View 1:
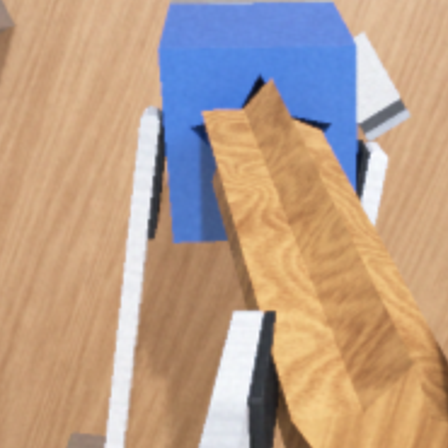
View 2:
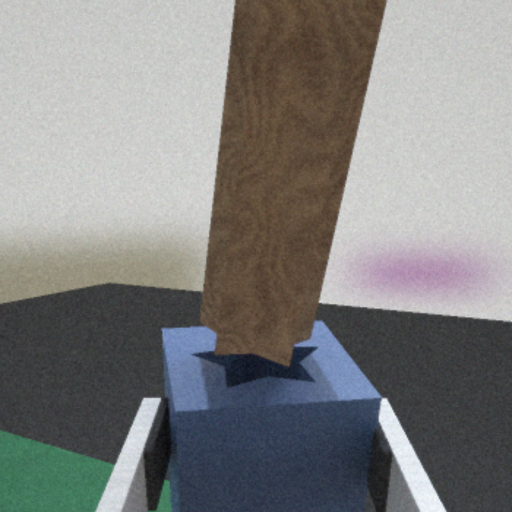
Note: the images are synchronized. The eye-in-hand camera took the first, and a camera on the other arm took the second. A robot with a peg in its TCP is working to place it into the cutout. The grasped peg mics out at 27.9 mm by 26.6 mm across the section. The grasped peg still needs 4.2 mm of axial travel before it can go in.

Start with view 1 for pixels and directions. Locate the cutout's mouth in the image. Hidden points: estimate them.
(262, 148)

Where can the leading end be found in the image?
(258, 139)

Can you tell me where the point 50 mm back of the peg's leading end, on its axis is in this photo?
(296, 235)

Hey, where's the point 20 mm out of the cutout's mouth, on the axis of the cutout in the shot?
(265, 175)

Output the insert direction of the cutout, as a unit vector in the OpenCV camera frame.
[-0.11, -0.47, 0.88]

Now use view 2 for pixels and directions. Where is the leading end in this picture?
(254, 338)

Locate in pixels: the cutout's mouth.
(259, 359)

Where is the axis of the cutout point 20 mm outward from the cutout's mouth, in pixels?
(262, 277)

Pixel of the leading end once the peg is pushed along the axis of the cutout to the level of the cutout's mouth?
(253, 354)

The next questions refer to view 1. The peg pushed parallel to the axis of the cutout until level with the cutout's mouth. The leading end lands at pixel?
(257, 134)

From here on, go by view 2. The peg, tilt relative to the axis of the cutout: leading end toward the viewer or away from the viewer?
away

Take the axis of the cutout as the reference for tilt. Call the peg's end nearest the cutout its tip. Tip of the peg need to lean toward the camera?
Yes

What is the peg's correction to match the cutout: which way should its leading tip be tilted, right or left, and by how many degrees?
Right, 7 degrees

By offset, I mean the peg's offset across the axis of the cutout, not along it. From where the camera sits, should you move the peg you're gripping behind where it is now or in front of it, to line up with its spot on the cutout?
In front

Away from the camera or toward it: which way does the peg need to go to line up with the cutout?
toward

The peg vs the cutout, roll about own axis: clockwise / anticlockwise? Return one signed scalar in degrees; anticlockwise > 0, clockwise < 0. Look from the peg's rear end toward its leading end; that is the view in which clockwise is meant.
-13

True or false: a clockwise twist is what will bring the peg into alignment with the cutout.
False

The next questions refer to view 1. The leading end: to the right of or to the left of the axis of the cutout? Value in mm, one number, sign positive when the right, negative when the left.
-0.6
